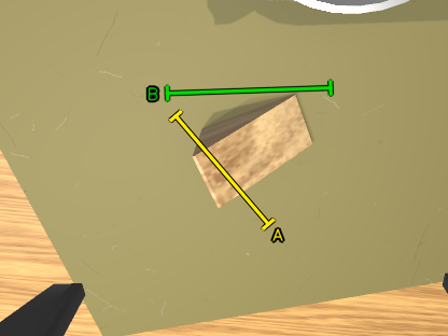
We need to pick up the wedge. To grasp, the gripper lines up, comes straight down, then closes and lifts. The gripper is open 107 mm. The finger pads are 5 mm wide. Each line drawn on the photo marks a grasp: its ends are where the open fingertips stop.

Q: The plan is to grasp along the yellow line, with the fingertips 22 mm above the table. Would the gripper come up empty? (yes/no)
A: no
